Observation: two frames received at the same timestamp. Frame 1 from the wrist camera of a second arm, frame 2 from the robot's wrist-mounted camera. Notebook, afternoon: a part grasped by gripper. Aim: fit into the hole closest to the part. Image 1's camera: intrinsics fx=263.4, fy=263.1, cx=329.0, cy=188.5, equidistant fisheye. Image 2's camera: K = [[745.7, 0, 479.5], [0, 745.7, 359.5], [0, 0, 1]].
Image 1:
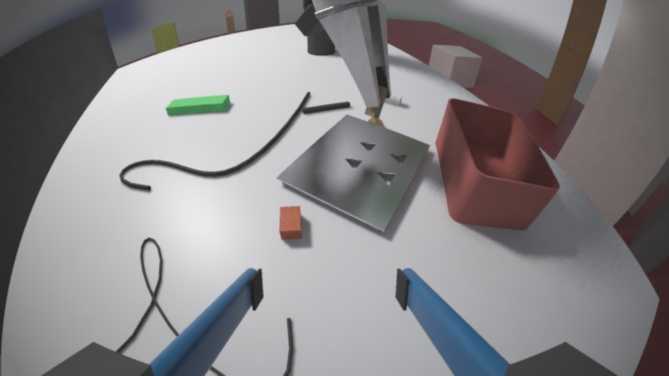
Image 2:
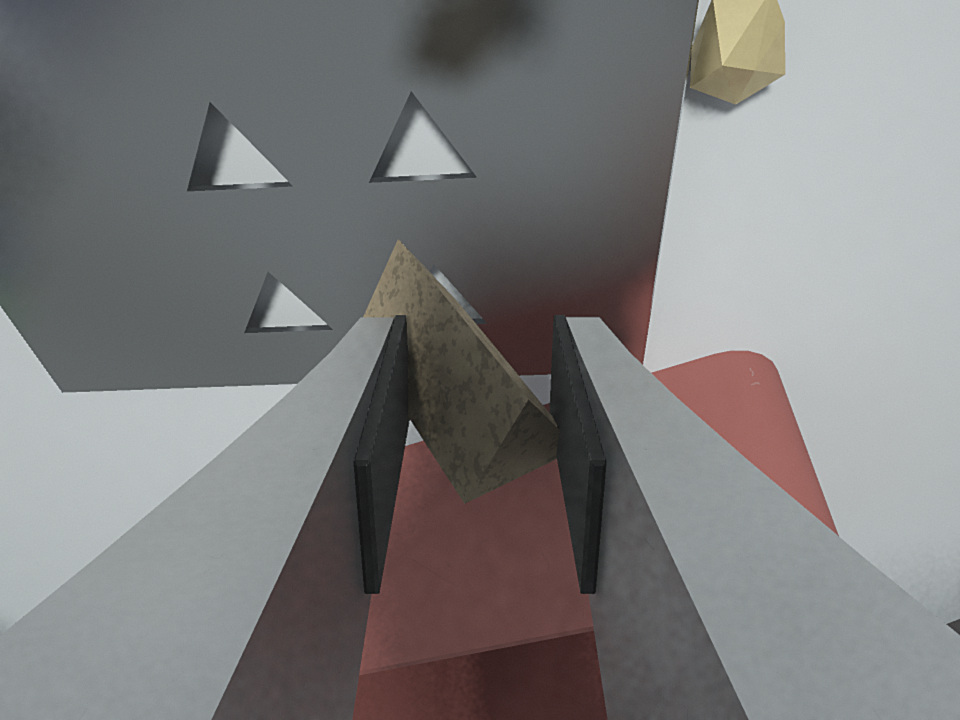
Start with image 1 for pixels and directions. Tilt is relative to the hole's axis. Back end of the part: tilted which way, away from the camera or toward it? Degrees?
Away from the camera, 28°

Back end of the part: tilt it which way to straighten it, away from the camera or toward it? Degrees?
Toward the camera, 28°

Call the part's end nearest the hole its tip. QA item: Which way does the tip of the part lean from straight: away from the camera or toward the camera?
The tip leans 28° toward the camera.

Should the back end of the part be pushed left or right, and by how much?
Left, 11°

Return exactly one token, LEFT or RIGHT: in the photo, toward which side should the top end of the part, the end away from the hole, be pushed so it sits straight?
LEFT

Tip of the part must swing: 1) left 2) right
2
